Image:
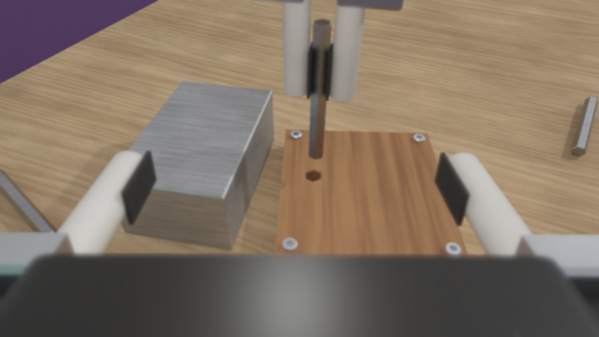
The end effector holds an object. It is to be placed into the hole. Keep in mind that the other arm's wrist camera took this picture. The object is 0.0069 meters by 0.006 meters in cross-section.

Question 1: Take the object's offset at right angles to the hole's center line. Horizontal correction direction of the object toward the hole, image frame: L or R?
L
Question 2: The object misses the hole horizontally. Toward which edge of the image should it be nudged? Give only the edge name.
left
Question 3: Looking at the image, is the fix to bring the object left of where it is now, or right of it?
The fix is to bring it left.
